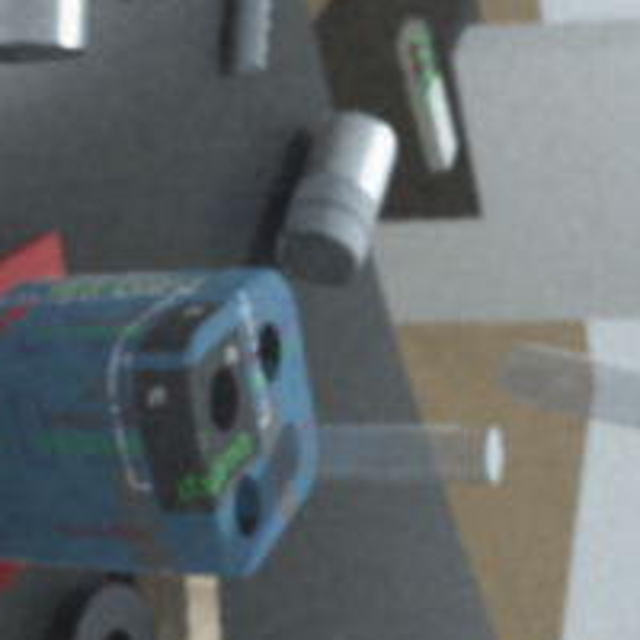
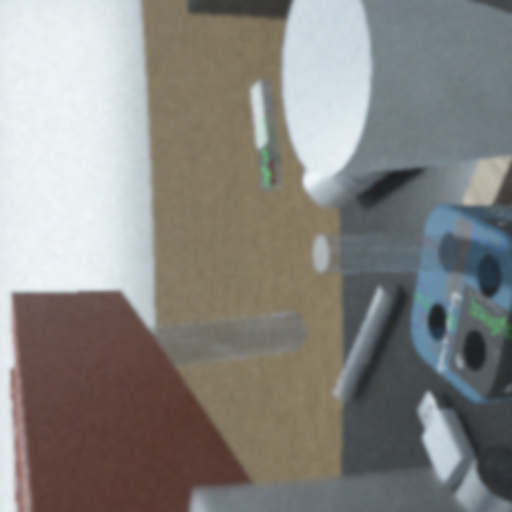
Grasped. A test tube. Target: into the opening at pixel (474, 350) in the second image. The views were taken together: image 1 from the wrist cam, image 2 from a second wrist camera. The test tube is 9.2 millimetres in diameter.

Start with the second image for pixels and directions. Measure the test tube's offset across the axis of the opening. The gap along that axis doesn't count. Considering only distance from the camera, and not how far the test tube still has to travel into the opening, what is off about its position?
It is too far from the camera

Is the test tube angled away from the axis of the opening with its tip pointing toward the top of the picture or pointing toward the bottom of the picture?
Up

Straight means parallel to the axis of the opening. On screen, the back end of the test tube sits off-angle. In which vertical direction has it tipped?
Down

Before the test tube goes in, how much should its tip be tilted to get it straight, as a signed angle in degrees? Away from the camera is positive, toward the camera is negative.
-20°
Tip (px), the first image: (515, 370)
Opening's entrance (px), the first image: (224, 399)
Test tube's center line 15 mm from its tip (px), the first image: (598, 389)
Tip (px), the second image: (295, 330)
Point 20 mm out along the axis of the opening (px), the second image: (409, 354)
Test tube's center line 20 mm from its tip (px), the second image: (232, 338)
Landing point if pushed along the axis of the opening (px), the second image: (447, 324)
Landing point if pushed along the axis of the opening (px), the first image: (259, 371)
